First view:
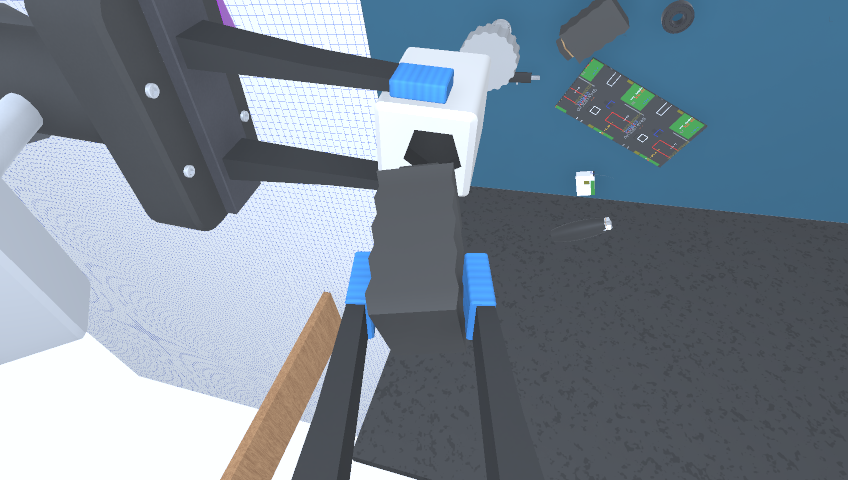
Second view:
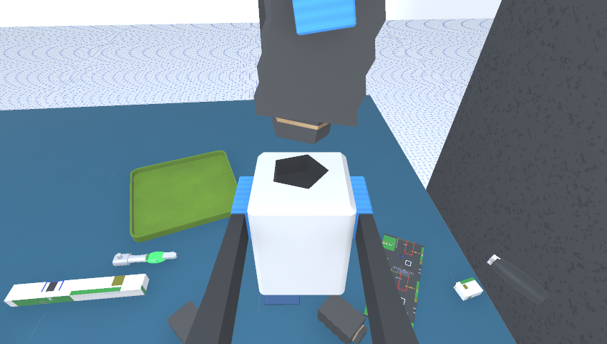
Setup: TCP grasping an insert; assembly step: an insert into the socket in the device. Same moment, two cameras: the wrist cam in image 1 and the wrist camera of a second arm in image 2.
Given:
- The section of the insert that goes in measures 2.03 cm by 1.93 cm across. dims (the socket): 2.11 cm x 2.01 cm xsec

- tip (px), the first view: x=423, y=182
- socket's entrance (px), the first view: x=432, y=154
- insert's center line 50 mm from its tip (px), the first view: x=421, y=326
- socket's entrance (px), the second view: x=298, y=170
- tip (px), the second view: x=298, y=132
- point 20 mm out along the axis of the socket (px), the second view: x=298, y=121
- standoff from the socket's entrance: 15.9 mm
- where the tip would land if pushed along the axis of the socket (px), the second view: x=298, y=170
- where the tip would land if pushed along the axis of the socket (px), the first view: x=432, y=154
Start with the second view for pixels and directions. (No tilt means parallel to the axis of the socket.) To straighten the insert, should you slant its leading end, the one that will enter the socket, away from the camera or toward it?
away
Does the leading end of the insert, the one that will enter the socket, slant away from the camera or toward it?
toward
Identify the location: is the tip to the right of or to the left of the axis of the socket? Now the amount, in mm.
left, 0.1 mm
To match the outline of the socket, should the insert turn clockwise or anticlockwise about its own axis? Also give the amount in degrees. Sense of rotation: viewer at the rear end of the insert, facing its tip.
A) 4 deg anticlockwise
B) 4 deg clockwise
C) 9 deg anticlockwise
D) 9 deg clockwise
D
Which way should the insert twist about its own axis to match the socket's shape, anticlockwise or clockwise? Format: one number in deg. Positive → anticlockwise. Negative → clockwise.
-9
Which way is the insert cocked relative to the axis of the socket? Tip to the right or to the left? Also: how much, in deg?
left, 10 deg
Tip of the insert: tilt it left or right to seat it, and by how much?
Right by 10°
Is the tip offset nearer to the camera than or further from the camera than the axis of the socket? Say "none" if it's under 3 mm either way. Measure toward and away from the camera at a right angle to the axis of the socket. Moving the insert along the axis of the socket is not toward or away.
none
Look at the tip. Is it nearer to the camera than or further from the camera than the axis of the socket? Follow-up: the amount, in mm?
0.0 mm
